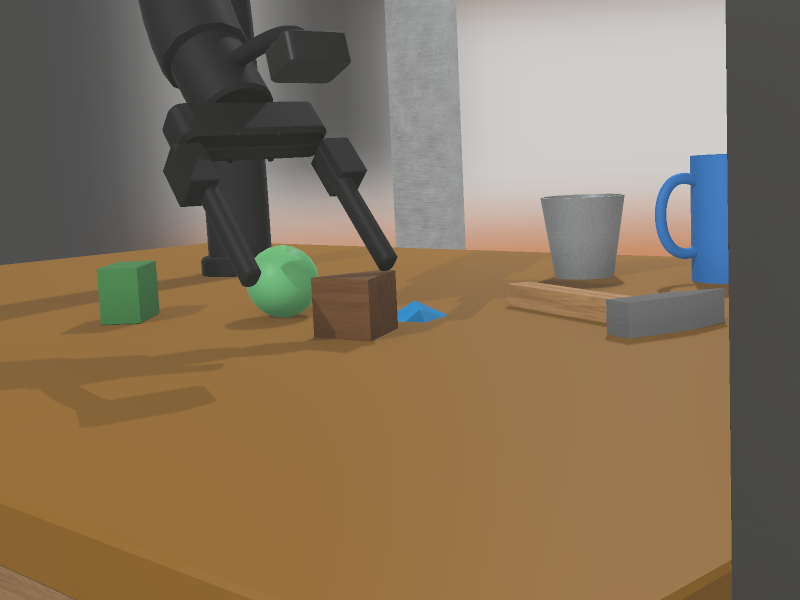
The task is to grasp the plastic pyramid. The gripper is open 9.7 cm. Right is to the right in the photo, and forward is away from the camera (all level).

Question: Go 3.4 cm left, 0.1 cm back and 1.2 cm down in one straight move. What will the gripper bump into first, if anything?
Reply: The trapezoidal wooden block
